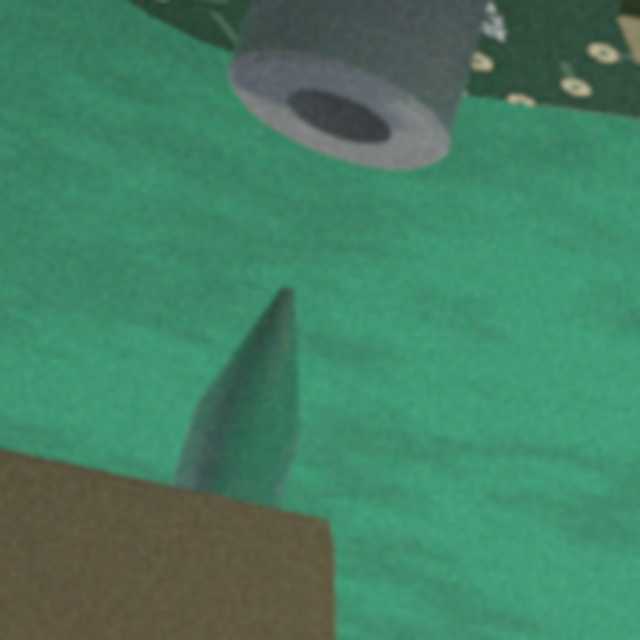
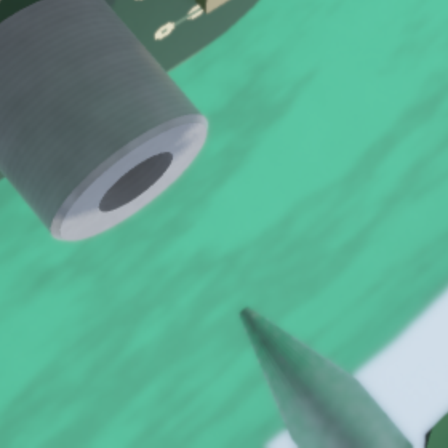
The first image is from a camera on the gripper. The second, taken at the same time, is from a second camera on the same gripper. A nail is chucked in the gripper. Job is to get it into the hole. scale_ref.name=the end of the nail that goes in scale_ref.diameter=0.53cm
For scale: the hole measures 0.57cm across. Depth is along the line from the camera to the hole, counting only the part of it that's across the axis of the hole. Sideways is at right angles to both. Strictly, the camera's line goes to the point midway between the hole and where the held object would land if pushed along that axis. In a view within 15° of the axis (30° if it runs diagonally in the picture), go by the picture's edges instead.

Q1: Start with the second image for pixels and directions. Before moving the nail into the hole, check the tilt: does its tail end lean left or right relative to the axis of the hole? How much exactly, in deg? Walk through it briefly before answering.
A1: Leading end at (242, 310)
10 mm back along its center line: (345, 434)
If it were straight, that would be at (346, 434)
The difference has a component of 0.1 px left
At about 17.15 px/mm, that's 0.1 / 17.15 = 0.0 mm
Its tail end leans asin(0.0 / 10) = 0° that way
=> 0°
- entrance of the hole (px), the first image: (339, 117)
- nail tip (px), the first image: (288, 289)
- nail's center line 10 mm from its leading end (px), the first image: (238, 455)
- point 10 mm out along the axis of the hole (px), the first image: (292, 273)
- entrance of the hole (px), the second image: (136, 182)
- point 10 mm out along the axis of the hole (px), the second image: (233, 298)
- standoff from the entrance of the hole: 11.0 mm
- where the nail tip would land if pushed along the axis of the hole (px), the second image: (136, 181)
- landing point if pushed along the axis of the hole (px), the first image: (339, 117)
